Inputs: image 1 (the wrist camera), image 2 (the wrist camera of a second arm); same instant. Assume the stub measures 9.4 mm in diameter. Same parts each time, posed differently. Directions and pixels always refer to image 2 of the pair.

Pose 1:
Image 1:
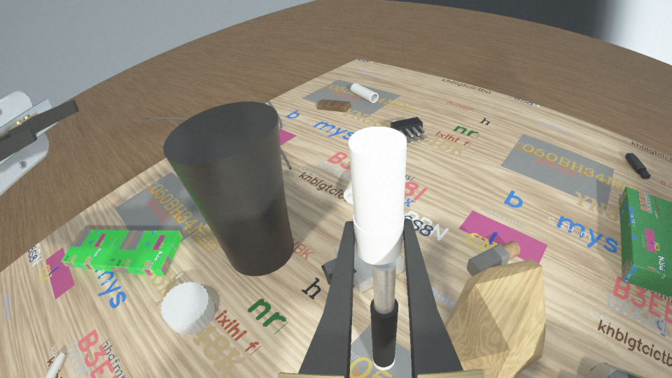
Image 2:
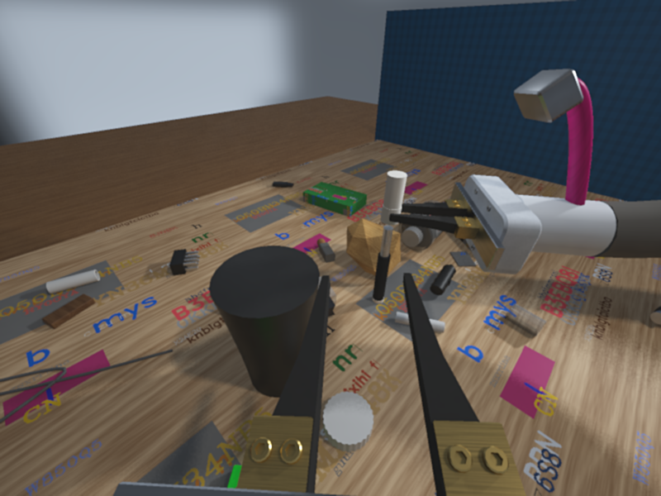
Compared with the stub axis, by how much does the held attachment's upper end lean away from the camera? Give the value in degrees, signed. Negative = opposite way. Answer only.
1.2
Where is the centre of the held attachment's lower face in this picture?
[389, 220]

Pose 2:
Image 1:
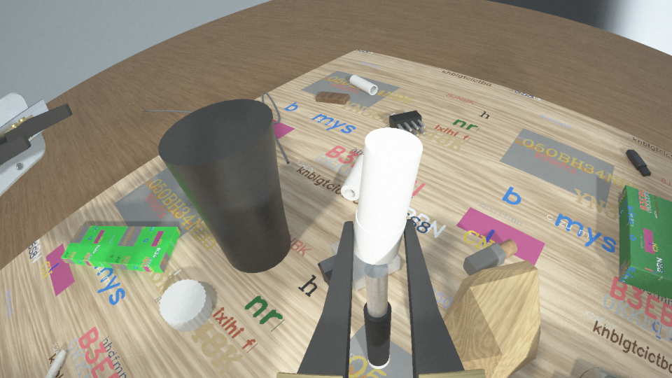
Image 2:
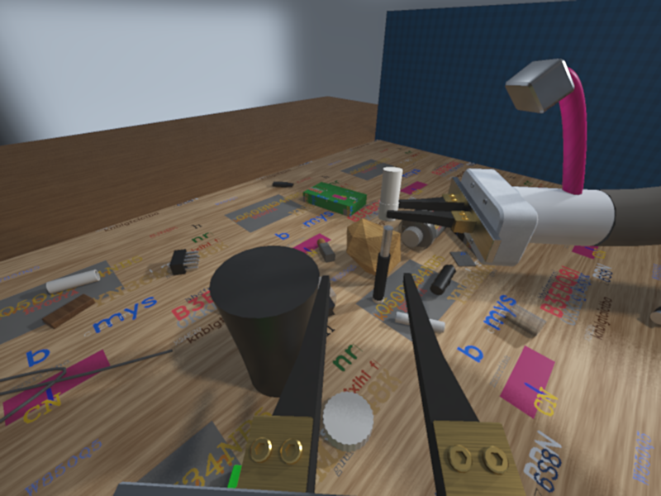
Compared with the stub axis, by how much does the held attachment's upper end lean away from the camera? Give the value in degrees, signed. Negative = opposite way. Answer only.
8.3
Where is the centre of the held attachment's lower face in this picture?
[387, 218]

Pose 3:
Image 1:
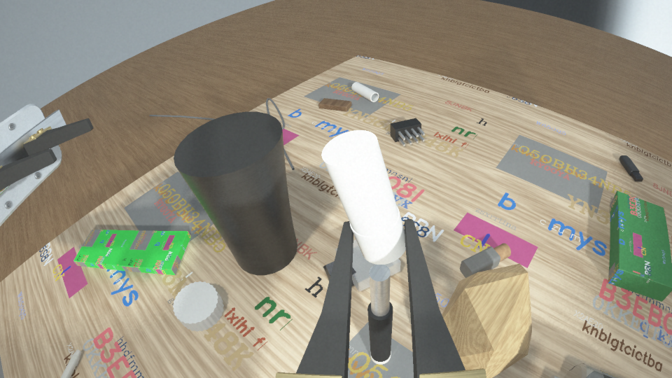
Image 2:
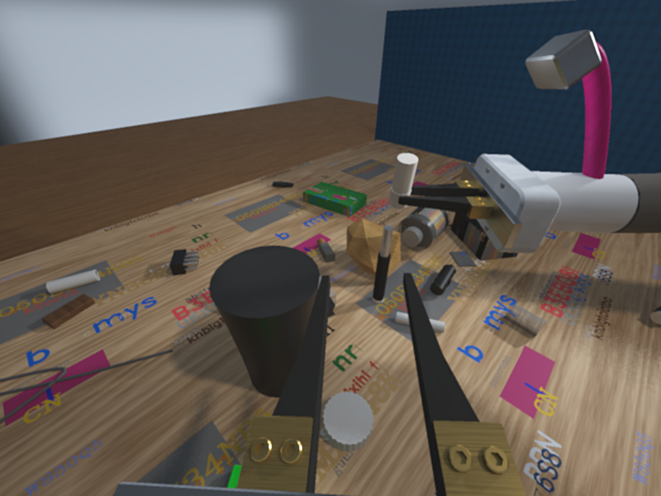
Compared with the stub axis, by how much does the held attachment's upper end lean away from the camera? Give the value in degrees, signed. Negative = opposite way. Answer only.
-11.5
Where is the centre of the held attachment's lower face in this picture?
[398, 203]

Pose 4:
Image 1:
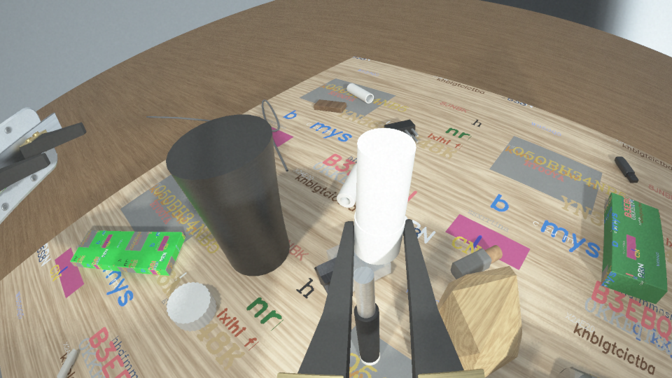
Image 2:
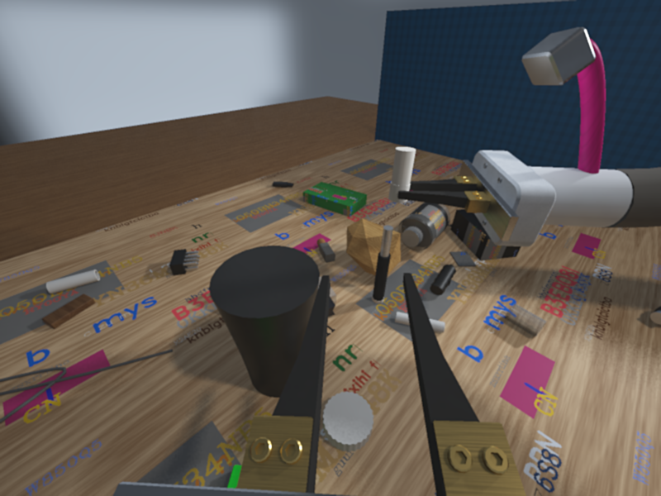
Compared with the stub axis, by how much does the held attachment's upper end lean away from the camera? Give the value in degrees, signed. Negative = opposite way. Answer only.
5.1
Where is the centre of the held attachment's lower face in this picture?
[397, 199]

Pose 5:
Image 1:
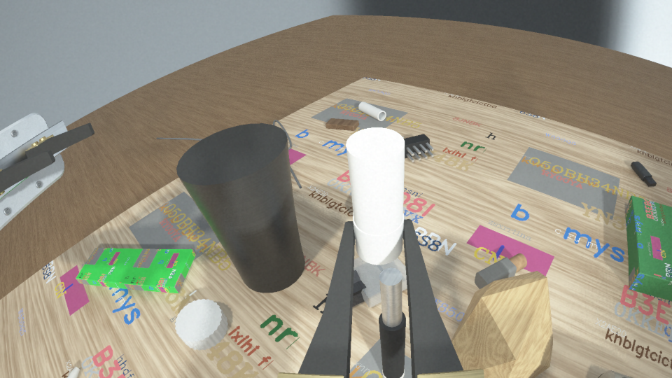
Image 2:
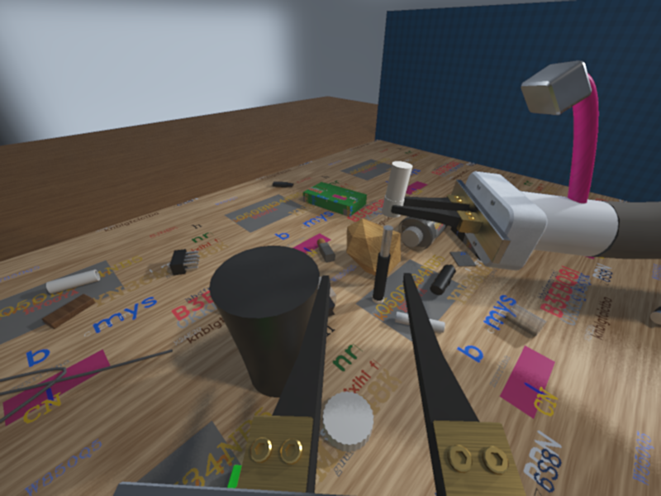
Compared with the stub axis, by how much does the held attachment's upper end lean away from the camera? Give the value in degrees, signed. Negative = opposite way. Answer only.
2.8
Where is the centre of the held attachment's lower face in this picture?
[390, 213]

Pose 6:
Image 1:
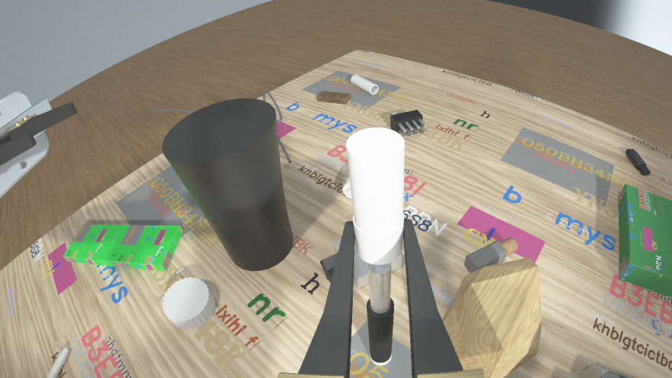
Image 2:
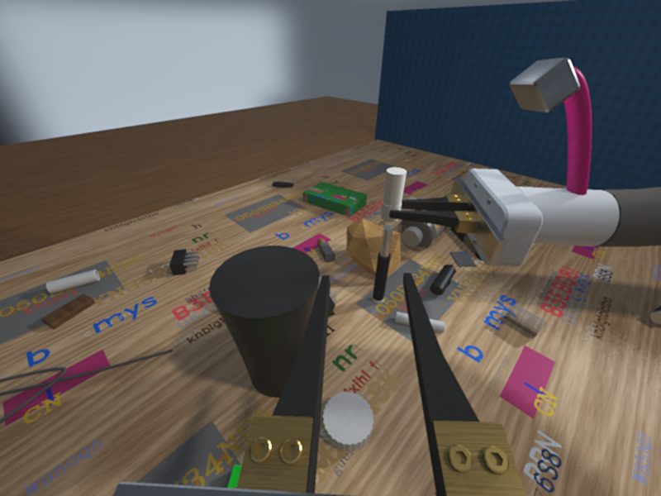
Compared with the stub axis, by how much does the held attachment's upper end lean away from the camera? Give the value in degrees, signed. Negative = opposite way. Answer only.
0.0
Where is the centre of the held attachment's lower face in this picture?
[389, 217]
